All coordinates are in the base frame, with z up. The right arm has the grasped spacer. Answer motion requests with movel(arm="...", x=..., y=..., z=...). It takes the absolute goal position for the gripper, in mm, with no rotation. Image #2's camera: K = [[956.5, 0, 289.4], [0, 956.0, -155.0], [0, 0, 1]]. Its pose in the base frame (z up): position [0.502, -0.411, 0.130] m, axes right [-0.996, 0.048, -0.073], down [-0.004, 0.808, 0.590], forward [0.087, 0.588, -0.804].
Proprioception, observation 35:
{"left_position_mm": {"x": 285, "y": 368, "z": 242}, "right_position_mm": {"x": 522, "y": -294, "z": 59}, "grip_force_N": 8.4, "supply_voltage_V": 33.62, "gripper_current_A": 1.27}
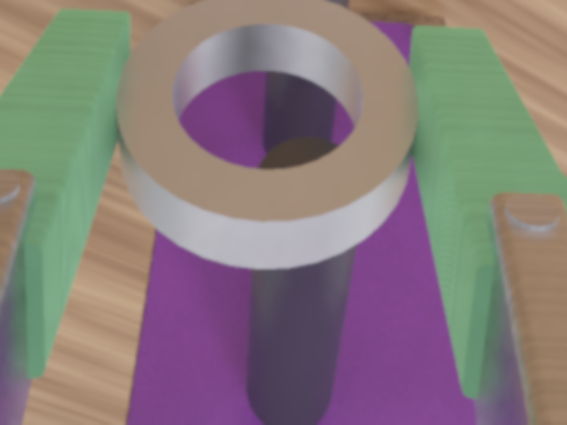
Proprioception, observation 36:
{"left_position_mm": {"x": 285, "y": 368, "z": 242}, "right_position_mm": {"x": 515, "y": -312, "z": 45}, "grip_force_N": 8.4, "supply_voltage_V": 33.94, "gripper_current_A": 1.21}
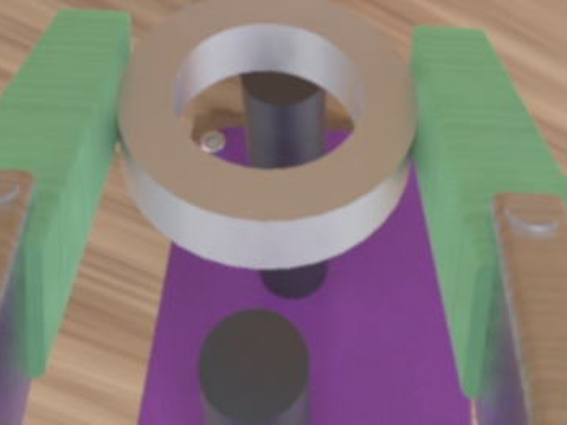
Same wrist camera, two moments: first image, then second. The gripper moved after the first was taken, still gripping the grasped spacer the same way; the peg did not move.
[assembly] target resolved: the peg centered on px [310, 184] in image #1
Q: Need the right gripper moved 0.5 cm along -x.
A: movel(arm="right", x=510, y=-312, z=45)
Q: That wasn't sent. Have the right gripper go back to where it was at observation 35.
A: movel(arm="right", x=522, y=-294, z=59)
